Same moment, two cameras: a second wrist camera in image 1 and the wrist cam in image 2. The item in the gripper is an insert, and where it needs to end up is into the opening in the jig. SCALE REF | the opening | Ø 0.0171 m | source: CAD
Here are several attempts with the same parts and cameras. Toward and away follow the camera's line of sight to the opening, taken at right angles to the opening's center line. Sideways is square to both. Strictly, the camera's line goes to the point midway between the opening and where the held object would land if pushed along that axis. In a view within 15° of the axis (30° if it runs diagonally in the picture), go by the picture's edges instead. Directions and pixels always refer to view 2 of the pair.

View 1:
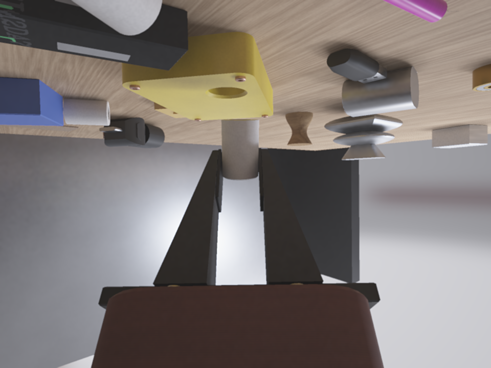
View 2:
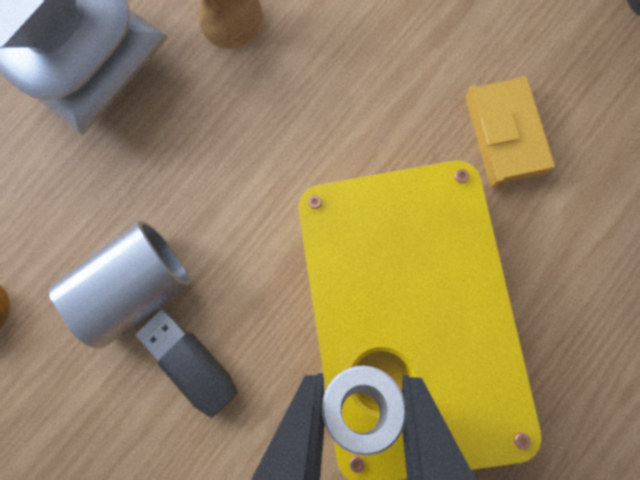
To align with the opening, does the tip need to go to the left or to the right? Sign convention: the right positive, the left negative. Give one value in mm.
6.4

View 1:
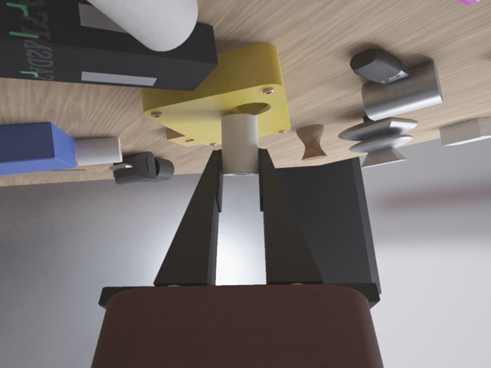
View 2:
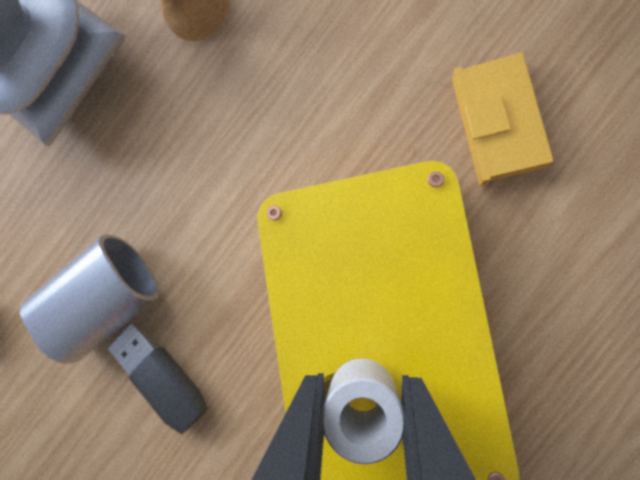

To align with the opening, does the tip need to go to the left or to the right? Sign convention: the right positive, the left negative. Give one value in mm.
-2.0

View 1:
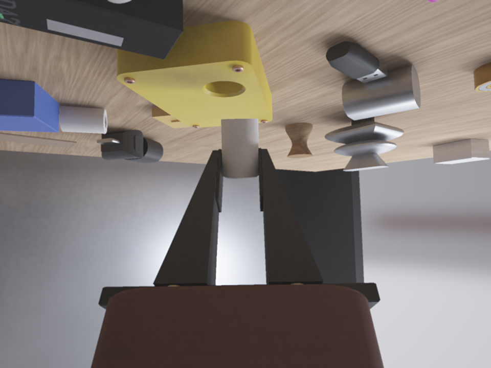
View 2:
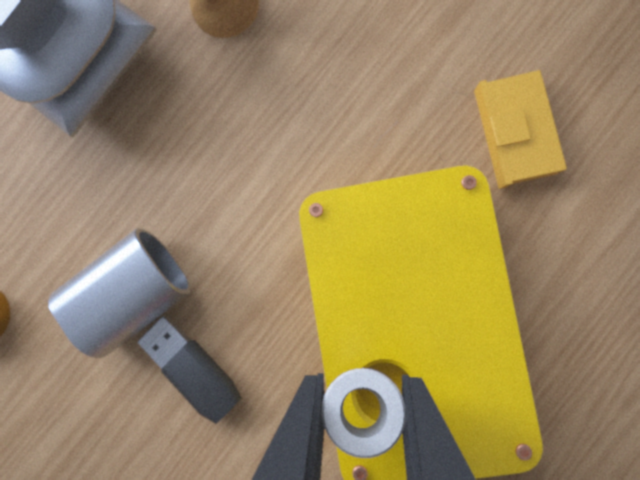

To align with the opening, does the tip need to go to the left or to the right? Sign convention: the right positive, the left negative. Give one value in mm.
6.7

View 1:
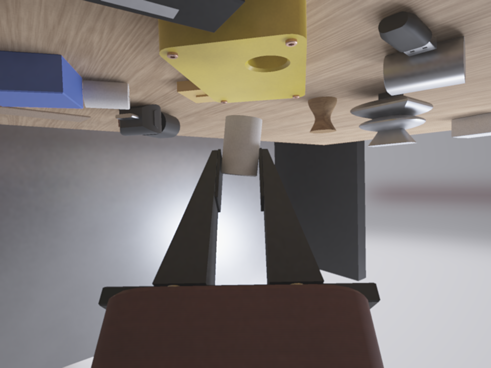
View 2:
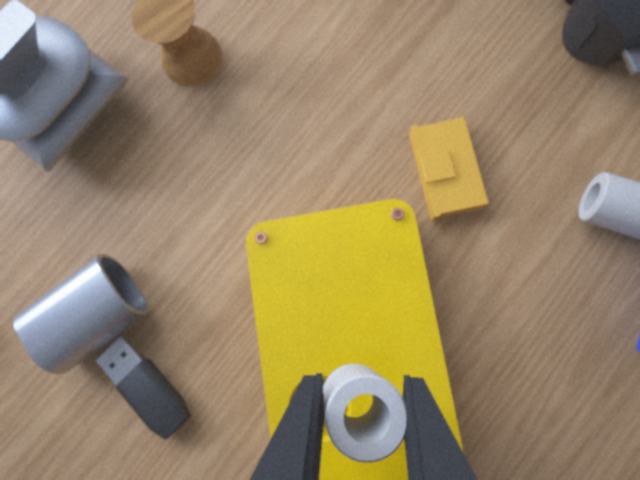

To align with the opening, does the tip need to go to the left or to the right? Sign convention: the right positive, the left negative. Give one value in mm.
-11.0
